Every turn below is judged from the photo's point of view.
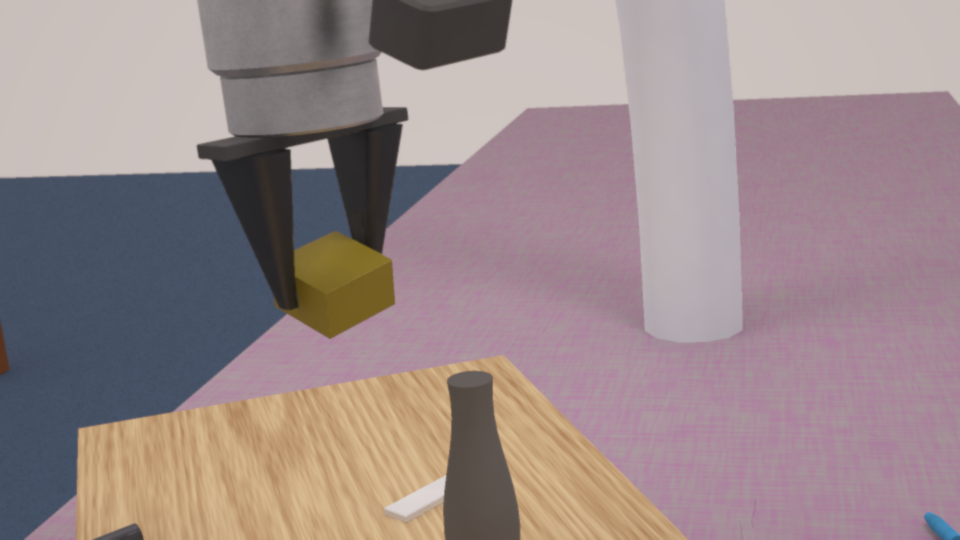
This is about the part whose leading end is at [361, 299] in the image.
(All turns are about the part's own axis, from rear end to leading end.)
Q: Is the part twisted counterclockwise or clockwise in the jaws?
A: Counterclockwise
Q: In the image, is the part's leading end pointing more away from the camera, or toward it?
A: Toward
